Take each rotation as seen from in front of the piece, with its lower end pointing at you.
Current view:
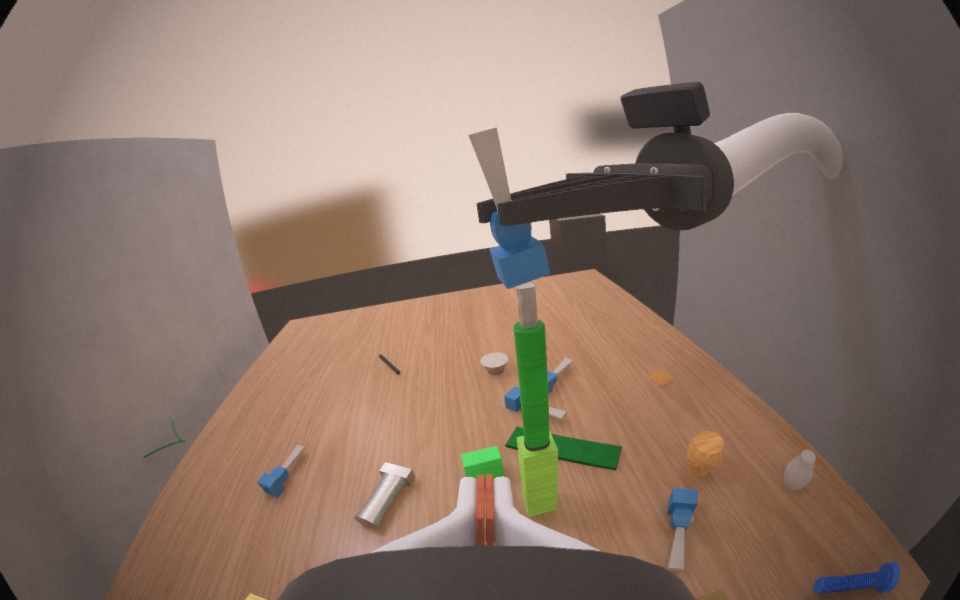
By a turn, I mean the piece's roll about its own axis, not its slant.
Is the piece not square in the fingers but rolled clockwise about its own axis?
no
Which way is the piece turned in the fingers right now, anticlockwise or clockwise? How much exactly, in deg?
anticlockwise, 22 degrees
